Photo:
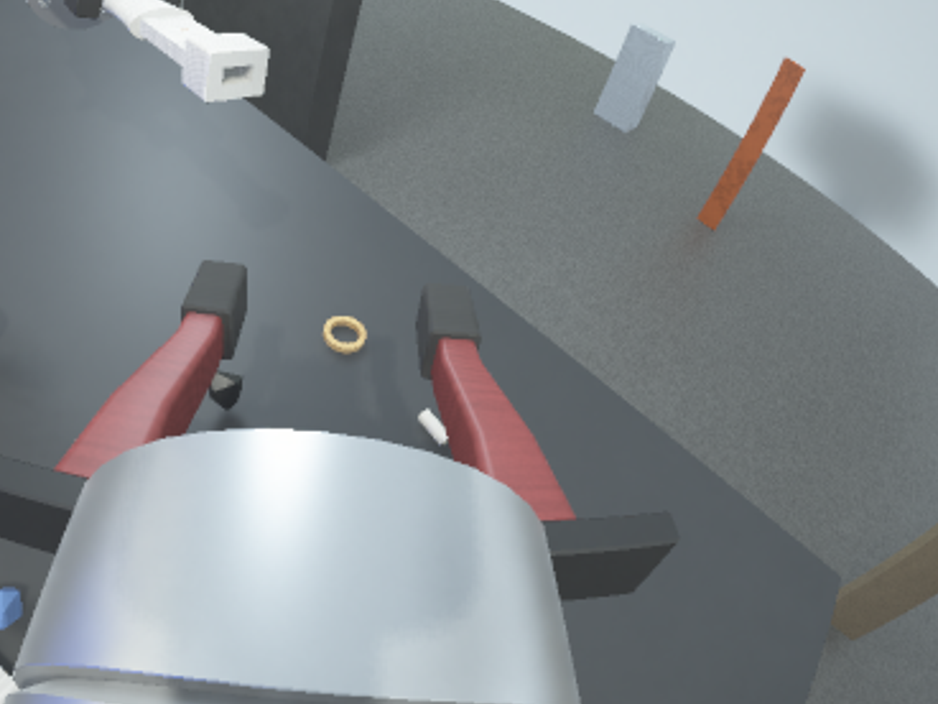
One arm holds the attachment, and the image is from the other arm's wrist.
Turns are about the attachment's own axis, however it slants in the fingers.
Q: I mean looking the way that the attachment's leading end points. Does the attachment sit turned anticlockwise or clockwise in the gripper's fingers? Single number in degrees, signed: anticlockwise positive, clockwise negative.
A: -11
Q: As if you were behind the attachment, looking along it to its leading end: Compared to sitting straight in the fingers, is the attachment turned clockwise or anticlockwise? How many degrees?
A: 11° clockwise
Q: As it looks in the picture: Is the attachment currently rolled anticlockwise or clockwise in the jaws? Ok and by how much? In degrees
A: 11° anticlockwise
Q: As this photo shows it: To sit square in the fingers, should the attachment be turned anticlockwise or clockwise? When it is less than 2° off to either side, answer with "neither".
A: Clockwise
